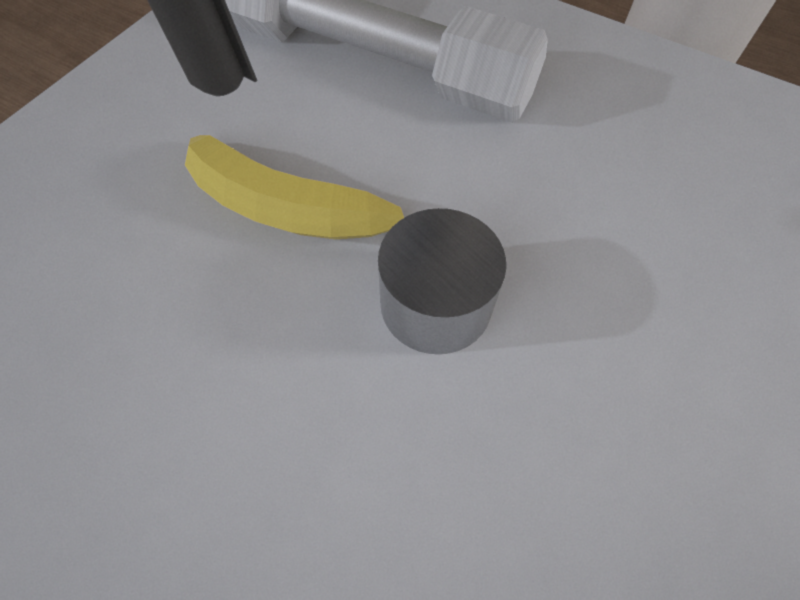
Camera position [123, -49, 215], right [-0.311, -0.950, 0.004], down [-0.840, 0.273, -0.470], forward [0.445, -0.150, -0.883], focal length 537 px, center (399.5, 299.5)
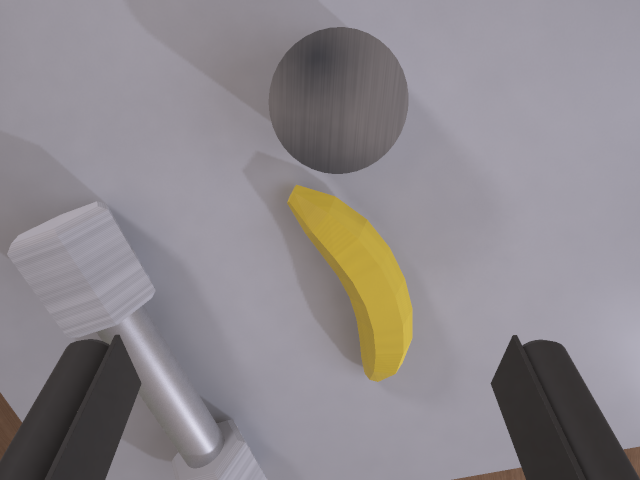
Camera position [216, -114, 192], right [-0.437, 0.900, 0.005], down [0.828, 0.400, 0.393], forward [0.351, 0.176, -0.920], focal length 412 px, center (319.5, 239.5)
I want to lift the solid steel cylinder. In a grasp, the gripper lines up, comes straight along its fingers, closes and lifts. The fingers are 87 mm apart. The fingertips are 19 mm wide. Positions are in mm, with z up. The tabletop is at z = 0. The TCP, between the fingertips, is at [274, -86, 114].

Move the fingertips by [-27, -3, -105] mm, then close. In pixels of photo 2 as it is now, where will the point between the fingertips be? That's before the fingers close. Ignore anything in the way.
[337, 159]

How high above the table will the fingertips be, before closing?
9 mm

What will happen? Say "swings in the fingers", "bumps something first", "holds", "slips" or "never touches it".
slips

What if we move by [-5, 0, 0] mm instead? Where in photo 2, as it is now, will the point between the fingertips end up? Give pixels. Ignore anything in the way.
[325, 344]

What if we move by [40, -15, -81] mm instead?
[246, 293]

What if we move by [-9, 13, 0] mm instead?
[383, 350]

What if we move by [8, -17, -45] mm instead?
[260, 272]
